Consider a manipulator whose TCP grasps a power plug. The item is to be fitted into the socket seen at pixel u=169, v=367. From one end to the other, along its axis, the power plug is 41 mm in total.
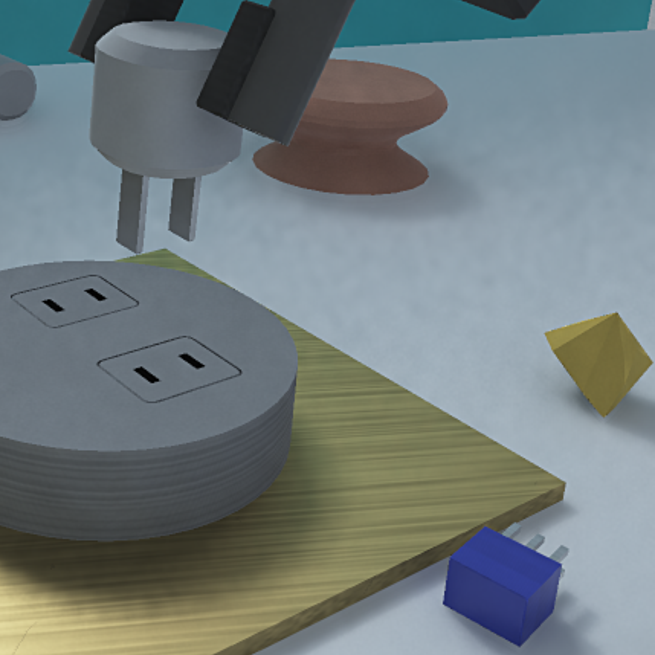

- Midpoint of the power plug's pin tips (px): [155, 242]
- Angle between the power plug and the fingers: 25 deg
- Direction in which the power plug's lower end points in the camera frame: [-0.08, 0.94, 0.33]
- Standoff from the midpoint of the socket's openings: 43.3 mm
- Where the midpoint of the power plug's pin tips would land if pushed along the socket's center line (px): [146, 439]
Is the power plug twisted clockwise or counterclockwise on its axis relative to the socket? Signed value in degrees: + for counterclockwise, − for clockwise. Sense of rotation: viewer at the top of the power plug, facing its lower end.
3
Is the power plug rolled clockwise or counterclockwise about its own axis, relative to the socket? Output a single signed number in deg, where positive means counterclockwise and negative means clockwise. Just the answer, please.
3
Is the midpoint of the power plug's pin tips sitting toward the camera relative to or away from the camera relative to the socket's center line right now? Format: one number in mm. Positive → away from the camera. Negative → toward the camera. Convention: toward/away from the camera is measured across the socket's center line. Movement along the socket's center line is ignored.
-30.1
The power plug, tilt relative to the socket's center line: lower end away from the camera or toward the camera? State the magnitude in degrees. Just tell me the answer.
0 deg
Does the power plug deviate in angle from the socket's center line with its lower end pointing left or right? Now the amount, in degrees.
Left, 2 deg
